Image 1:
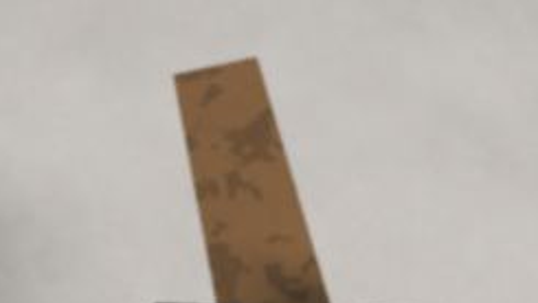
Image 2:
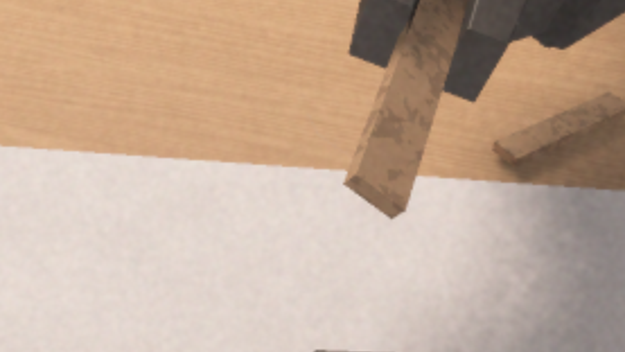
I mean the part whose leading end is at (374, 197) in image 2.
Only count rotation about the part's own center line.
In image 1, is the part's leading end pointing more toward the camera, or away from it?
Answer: away
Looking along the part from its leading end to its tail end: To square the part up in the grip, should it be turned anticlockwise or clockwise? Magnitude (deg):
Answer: 21 degrees anticlockwise
